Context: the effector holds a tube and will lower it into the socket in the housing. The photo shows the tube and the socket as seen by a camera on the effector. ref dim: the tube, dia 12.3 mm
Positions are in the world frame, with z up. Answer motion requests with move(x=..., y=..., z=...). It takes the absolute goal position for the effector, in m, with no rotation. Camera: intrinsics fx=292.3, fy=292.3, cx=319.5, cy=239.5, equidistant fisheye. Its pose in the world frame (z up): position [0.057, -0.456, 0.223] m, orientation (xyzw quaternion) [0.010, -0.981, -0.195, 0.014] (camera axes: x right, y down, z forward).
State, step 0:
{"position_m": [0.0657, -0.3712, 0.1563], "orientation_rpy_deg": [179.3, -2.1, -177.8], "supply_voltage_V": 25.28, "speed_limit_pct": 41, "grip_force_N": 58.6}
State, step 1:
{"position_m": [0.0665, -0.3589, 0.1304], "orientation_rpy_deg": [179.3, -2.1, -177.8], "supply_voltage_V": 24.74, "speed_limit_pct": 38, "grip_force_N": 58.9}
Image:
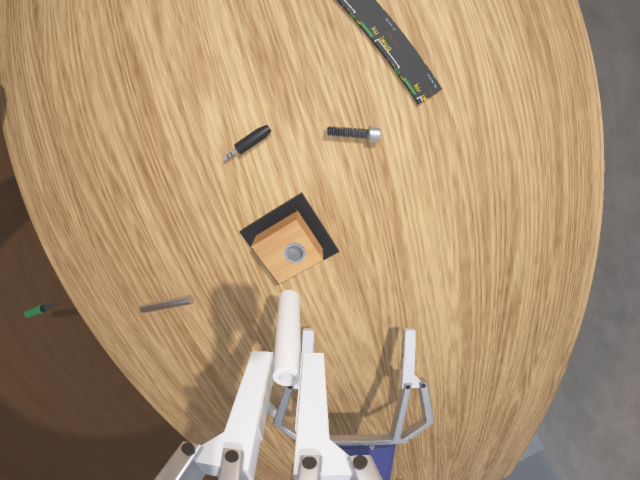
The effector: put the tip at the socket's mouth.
move(x=0.0660, y=-0.3635, z=0.0775)
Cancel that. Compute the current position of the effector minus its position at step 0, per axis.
[0.0008, 0.0123, -0.0259]
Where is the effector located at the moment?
[0.0665, -0.3589, 0.1304]
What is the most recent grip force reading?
58.9 N
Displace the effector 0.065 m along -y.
move(x=0.0665, y=-0.4239, z=0.1304)
